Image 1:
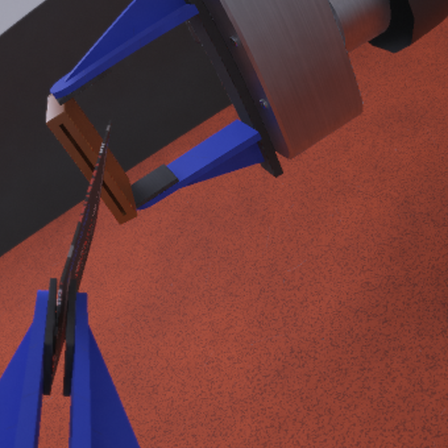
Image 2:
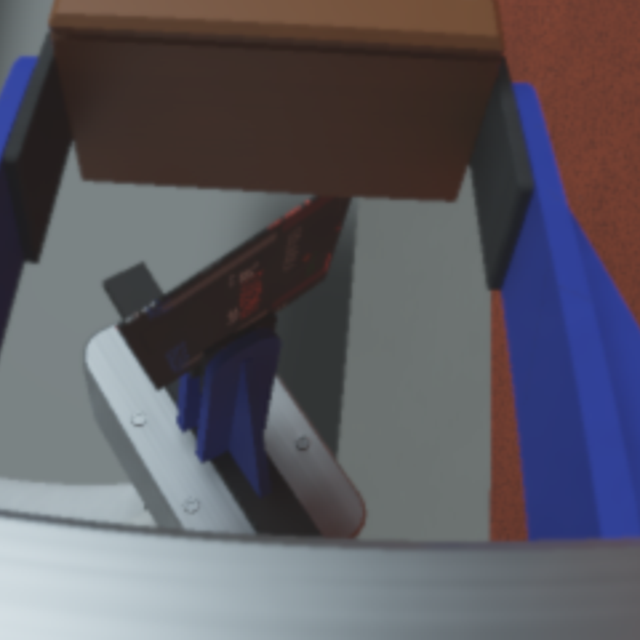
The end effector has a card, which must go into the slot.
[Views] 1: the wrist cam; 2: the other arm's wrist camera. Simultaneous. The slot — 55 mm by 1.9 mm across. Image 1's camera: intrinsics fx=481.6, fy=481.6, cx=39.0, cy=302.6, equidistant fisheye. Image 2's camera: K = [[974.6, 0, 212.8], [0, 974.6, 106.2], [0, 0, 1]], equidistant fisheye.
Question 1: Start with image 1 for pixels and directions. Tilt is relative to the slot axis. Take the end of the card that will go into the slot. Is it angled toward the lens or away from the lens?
Toward the lens

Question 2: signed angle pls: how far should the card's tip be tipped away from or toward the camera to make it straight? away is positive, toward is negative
+6°

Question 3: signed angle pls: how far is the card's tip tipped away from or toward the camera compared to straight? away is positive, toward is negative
-6°

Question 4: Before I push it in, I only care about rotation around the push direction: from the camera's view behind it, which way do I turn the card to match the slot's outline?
Counterclockwise

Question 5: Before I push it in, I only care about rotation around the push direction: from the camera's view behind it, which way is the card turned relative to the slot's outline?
Clockwise

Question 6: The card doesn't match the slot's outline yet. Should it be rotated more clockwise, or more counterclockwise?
It should be rotated more counterclockwise.

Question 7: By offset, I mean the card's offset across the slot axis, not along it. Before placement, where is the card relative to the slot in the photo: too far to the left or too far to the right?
It's too far to the right.

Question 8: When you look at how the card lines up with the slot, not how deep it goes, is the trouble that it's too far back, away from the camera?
No

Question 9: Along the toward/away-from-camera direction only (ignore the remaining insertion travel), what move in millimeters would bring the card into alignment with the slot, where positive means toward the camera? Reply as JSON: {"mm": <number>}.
{"mm": -6.2}

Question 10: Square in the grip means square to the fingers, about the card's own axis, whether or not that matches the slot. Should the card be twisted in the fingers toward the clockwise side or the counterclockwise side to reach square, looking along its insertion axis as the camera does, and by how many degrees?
the counterclockwise side, 2 degrees

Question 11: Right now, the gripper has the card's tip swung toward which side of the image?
Right
